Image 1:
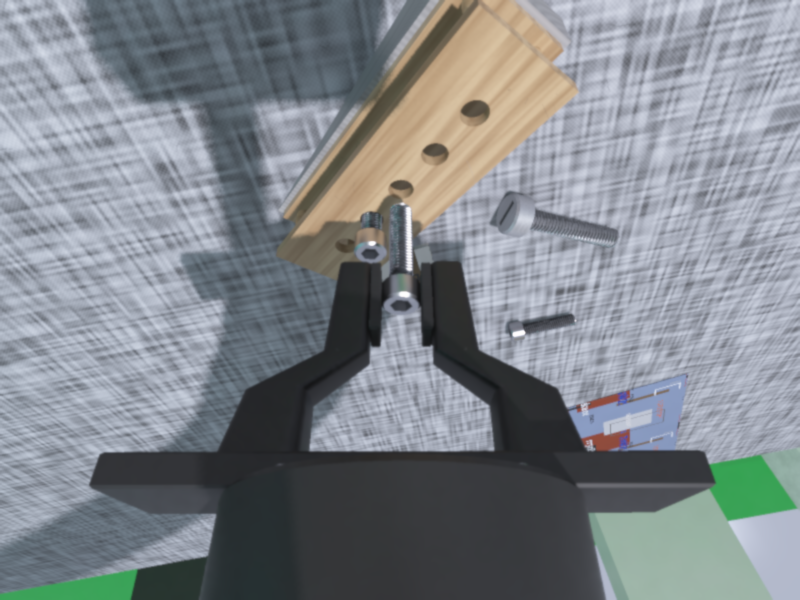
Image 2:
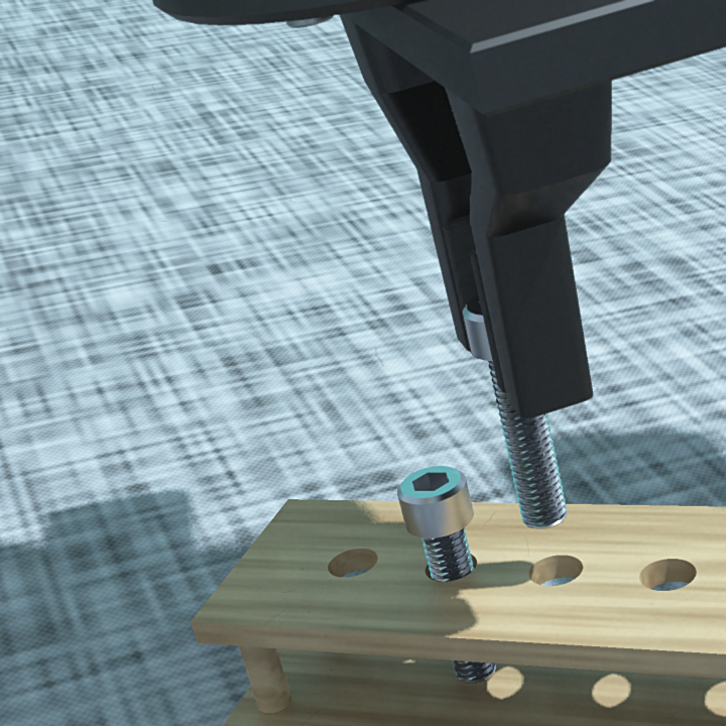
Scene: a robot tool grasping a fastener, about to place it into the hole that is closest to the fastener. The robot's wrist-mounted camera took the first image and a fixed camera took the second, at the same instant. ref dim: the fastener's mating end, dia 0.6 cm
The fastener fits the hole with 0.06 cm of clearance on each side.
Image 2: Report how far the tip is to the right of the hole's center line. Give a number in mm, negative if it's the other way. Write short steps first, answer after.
Tip at (544, 517), hole at (555, 570)
Gap along the axis ≈ 8.1 mm
Pushed straight in, it lands at (555, 569)
Its miss has a component of 0.2 px right
Scale that way ≈ 7.69 px/mm
Offset = 0.2 / 7.69 = 0.0 mm
=> 0.0
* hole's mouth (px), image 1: (400, 189)
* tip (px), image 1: (400, 210)
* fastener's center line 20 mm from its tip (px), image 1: (401, 268)
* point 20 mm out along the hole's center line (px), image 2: (528, 437)
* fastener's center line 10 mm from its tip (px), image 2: (530, 450)
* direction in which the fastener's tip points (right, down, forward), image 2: [0.23, 0.89, 0.40]
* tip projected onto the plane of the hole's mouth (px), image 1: (400, 189)

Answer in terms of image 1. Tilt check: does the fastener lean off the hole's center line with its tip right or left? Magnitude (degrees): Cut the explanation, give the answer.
0°

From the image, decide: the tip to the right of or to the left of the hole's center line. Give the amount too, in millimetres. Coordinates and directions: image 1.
left, 0.1 mm
